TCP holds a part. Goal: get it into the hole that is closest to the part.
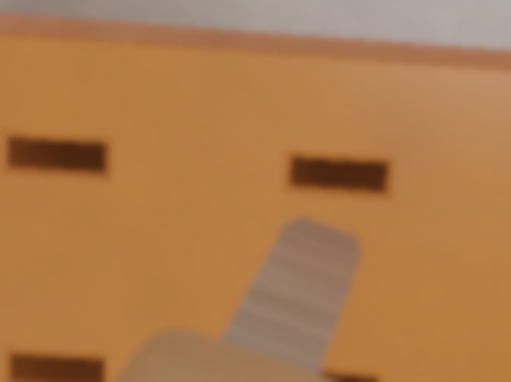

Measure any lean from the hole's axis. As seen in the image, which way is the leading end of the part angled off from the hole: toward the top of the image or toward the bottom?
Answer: top
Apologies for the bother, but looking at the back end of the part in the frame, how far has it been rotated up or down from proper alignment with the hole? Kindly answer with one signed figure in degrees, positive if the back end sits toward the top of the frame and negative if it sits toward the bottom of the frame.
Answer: -5°
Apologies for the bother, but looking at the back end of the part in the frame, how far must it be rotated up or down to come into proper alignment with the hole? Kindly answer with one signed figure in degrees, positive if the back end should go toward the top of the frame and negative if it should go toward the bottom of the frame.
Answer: +5°
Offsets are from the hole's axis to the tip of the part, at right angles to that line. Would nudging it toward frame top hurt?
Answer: No
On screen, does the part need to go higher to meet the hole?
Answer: Yes
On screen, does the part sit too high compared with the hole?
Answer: No
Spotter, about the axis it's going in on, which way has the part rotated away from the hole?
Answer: Clockwise
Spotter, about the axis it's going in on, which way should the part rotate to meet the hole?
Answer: Counterclockwise
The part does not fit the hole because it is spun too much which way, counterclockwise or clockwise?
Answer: clockwise
